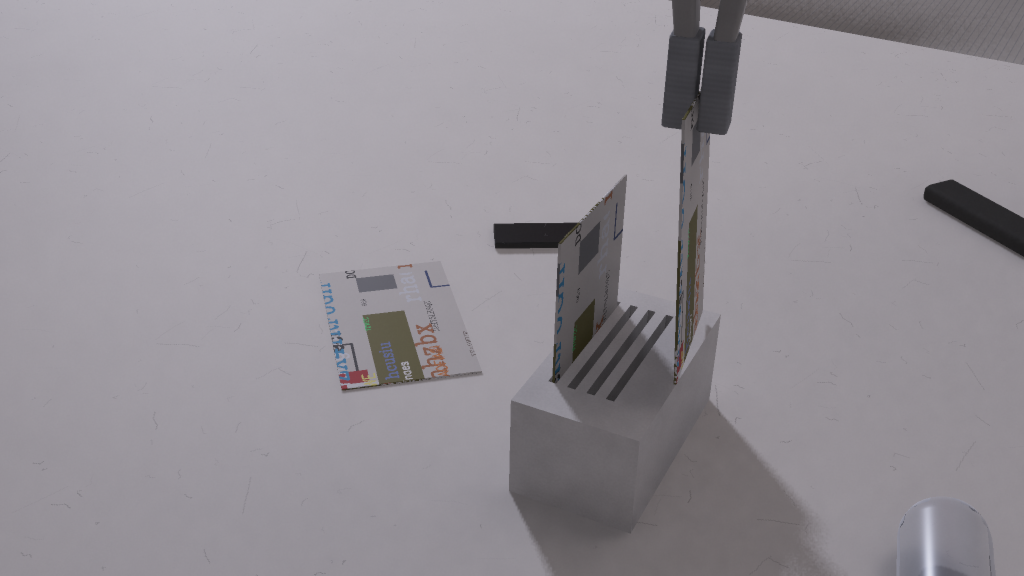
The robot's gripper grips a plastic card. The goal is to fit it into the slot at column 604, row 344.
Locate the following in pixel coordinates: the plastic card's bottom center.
(689, 346)
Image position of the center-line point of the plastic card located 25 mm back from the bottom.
(691, 278)
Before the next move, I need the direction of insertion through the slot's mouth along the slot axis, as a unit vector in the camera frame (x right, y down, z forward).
[-0.02, 0.85, 0.53]
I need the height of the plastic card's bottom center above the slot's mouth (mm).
5.3
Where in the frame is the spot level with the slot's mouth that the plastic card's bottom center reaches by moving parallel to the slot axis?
(687, 359)
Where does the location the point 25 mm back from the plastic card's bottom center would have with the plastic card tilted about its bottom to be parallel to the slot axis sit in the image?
(696, 282)
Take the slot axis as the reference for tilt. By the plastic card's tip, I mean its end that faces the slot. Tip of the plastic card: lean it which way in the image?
Left
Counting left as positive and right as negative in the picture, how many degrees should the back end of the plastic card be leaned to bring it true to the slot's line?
-4°
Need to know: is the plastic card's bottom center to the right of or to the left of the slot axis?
Right
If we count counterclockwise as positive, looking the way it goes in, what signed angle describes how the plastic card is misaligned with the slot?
9°
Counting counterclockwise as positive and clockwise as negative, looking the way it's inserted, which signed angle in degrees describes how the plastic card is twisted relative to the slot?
9°
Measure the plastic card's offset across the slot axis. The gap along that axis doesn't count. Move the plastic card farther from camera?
Yes
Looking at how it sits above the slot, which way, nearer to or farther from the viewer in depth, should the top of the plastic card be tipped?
Toward the viewer
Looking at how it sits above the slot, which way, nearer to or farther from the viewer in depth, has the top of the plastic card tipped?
Away from the viewer
